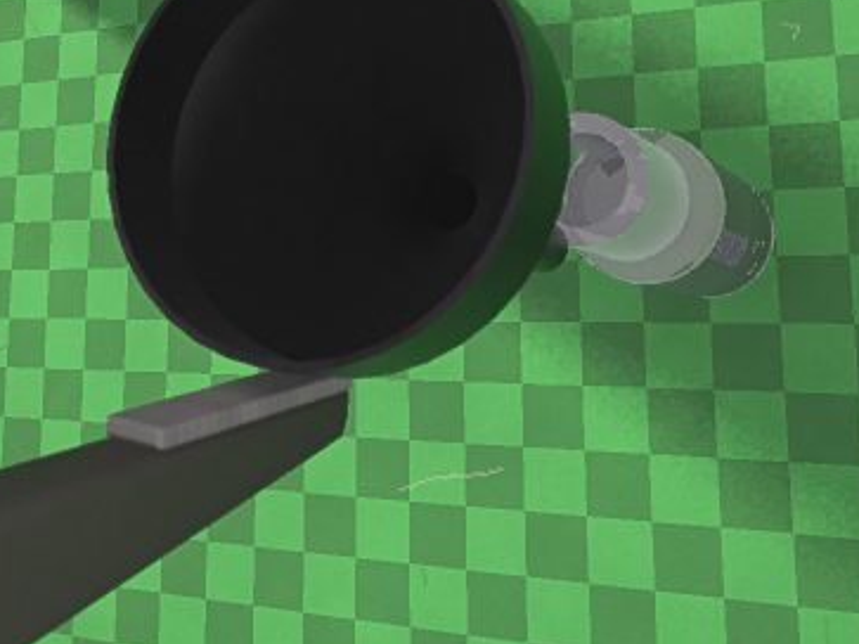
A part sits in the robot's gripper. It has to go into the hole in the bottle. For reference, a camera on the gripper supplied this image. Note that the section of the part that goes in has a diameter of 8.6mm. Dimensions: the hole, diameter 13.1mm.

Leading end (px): (542, 246)
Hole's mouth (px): (579, 179)
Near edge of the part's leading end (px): (566, 255)
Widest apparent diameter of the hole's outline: 96 px
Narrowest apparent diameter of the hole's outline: 93 px
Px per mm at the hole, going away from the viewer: 7.2
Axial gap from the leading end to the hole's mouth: 8.1 mm
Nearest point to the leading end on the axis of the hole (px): (562, 171)
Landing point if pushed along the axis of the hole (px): (560, 251)
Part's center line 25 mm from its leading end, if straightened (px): (474, 230)
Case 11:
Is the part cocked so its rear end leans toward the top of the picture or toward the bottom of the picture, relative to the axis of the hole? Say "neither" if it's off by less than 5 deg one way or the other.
neither
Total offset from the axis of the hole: 10.3 mm
